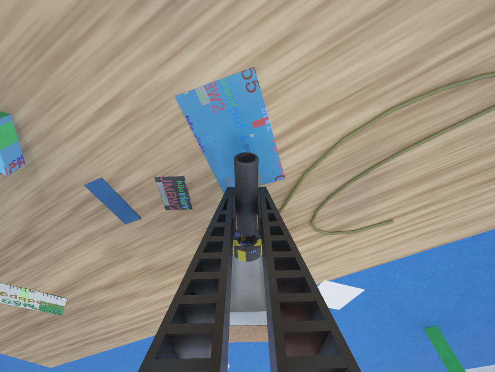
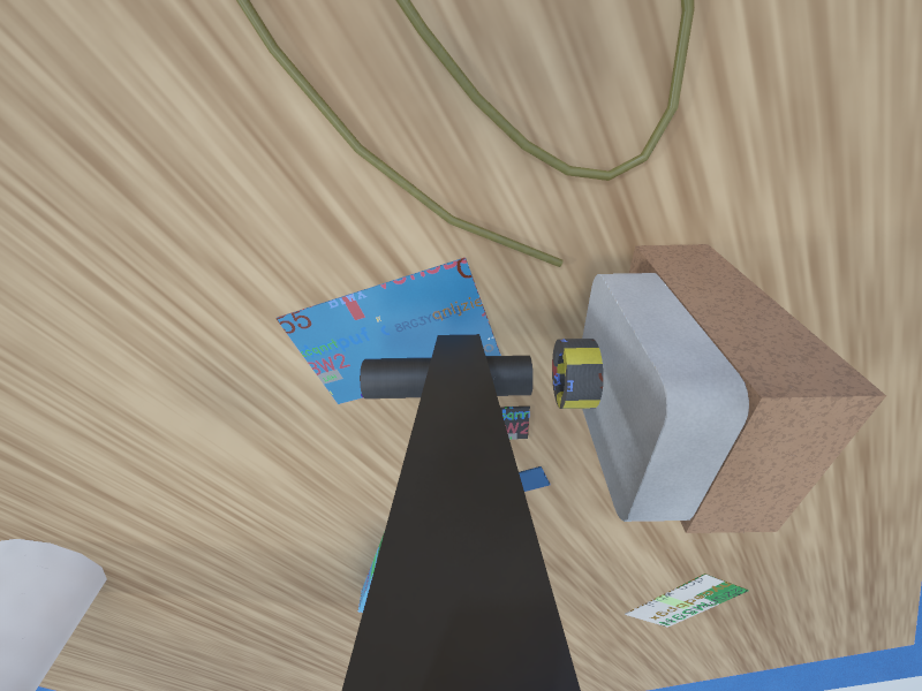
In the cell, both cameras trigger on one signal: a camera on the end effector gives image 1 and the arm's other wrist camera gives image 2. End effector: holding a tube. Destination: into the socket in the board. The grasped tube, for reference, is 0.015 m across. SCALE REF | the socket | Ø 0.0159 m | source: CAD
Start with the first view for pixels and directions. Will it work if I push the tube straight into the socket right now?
Yes. It's lined up and straight, so slide it straight in.
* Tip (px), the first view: (247, 229)
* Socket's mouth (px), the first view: (247, 238)
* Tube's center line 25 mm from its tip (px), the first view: (246, 204)
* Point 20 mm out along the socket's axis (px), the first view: (247, 220)
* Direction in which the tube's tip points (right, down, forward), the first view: [0.00, 0.80, 0.60]
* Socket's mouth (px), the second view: (559, 373)
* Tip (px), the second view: (529, 375)
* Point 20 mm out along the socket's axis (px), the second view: (505, 374)
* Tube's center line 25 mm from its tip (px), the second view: (462, 376)
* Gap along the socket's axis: 11.0 mm
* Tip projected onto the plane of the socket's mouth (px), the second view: (559, 374)
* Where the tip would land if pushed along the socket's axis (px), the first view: (247, 238)
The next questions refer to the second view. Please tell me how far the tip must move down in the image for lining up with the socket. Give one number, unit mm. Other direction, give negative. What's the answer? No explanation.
-0.3
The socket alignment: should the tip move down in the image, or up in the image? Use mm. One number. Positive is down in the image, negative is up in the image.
-0.3
